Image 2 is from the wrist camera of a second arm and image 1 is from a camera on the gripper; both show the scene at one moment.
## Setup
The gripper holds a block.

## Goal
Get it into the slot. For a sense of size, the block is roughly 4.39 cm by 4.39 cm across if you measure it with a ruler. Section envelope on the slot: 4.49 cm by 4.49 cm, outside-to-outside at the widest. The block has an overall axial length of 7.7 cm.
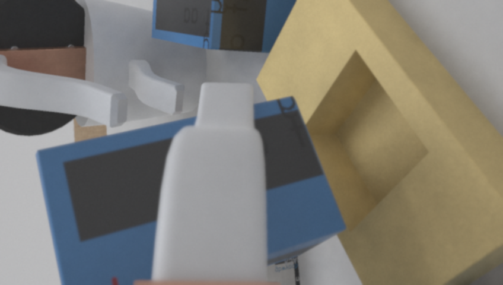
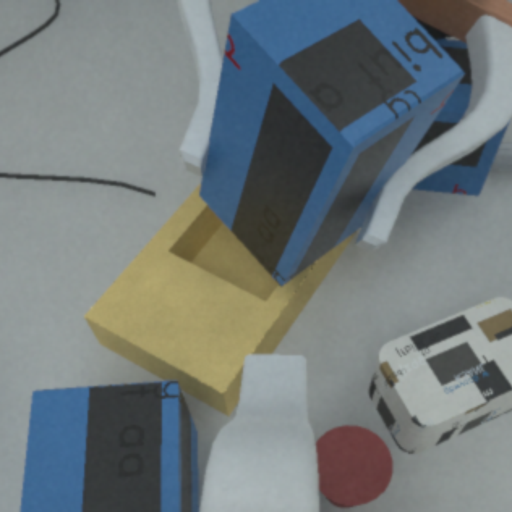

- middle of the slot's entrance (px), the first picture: [352, 142]
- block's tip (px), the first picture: [298, 181]
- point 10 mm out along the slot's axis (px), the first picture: [330, 143]
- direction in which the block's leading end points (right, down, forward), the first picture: [0.92, -0.22, 0.31]
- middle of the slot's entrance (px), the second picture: [247, 235]
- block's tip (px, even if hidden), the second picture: [283, 212]
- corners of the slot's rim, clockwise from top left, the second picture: [231, 176], [324, 221], [266, 301], [167, 251]
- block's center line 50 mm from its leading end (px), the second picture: [323, 117]
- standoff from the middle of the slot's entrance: 17.9 mm
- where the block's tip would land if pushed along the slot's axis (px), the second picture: [284, 243]
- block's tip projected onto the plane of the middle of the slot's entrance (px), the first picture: [338, 177]
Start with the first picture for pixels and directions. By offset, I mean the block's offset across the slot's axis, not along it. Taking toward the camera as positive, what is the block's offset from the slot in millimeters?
-9.1 mm
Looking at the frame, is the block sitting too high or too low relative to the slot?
Too low
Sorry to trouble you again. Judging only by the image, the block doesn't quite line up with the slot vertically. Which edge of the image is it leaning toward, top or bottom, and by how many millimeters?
Bottom, 11.8 mm
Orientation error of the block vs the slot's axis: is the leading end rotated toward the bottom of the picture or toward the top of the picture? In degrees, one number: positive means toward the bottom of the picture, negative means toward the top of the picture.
-9
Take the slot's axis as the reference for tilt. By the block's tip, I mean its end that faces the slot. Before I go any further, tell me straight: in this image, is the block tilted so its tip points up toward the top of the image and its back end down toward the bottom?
Yes
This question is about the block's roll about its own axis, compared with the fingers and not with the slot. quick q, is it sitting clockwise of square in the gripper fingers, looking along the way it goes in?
yes
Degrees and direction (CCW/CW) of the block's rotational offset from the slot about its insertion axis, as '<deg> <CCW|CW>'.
15 CW
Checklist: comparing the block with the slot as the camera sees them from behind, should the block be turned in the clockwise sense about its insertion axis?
No
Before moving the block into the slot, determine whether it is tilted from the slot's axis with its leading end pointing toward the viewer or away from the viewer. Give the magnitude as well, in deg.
toward, 13°
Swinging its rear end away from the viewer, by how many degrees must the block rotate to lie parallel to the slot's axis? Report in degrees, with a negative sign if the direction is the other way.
-13
